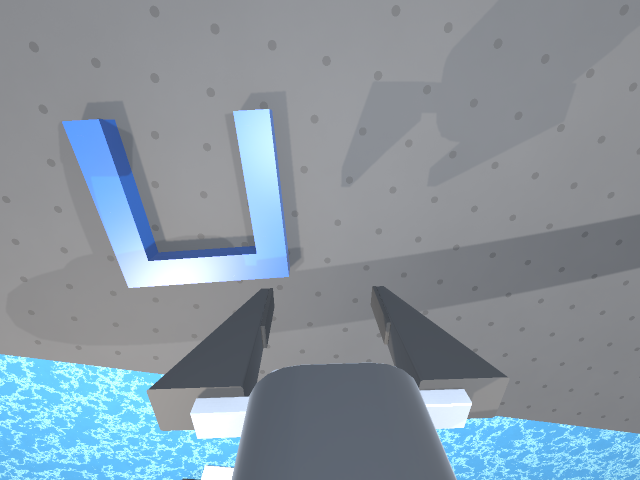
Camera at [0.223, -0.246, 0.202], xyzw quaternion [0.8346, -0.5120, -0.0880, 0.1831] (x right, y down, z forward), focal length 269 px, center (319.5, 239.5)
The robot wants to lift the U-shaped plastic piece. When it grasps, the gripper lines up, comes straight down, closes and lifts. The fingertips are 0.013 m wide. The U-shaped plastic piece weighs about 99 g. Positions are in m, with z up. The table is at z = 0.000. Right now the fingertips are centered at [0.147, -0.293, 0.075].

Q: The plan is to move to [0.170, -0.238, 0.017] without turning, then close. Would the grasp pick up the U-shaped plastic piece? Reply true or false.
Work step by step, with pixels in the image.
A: Open fingertips: [223, 193] and [303, 192]
Their height above the table: 0.017 m
Way in: clear.
Between the pads: nothing. They close 0.002 m short of it.
Answer: false

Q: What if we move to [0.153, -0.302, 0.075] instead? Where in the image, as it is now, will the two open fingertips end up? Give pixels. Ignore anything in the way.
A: [293, 295] and [390, 293]

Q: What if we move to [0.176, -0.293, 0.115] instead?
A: [291, 303] and [430, 300]

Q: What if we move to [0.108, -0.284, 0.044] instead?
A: [244, 308] and [322, 306]

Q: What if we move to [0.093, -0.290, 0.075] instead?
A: [233, 361] and [321, 358]
